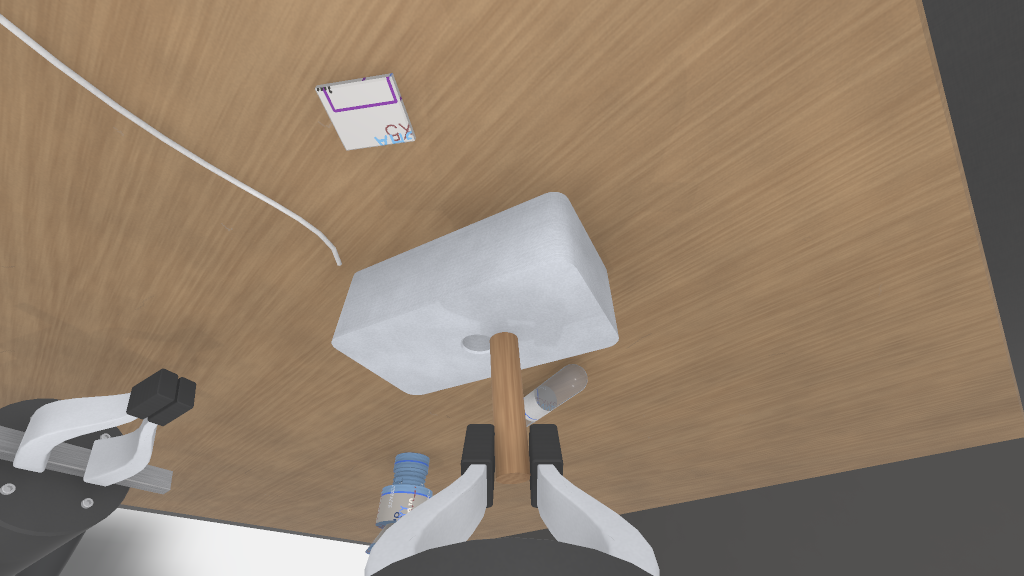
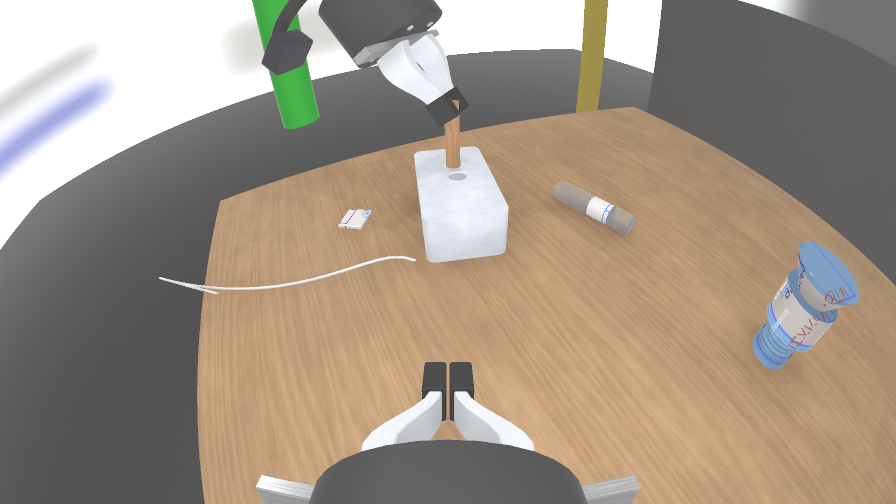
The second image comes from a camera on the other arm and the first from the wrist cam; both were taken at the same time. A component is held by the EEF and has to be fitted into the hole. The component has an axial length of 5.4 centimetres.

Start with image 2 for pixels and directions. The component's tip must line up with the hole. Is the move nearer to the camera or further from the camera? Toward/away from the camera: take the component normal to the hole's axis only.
nearer
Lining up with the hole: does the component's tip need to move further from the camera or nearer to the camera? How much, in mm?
nearer, 13 mm
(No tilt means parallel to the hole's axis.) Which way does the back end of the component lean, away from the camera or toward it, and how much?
Away from the camera, 5 degrees.
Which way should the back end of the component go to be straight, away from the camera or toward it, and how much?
Toward the camera, 5 degrees.
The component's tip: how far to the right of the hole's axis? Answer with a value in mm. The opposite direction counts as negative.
-3
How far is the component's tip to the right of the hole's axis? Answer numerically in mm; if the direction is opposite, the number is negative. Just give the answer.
-3
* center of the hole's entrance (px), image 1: (478,344)
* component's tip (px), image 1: (503,340)
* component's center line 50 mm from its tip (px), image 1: (512,466)
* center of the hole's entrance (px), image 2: (457,175)
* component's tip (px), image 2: (453,165)
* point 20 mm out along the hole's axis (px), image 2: (456,153)
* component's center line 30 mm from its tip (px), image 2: (452,130)
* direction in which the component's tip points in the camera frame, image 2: [0.03, 0.80, 0.59]
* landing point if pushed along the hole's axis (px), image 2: (453,168)
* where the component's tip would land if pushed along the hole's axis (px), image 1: (503,335)
